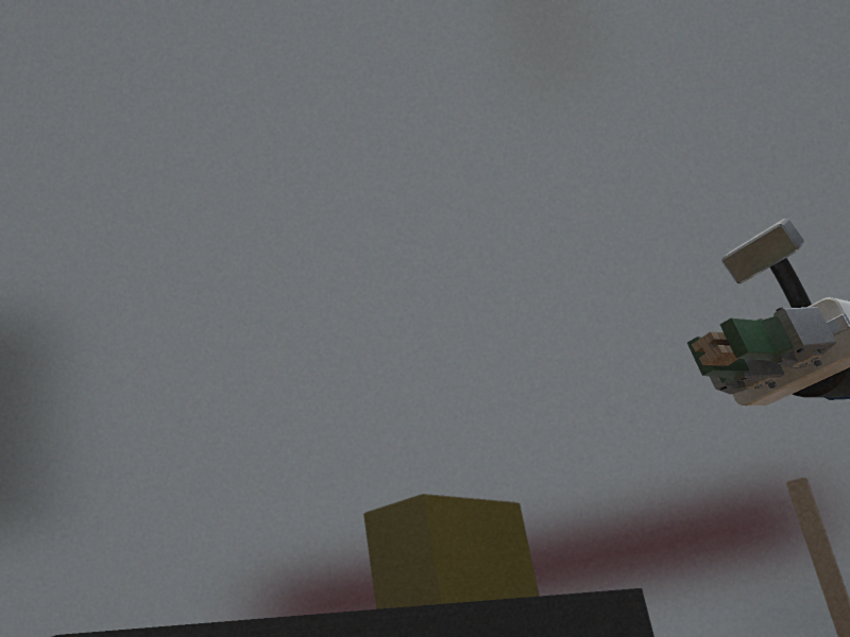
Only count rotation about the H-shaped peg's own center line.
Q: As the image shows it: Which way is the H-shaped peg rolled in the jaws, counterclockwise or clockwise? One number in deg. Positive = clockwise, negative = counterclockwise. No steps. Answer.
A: -5
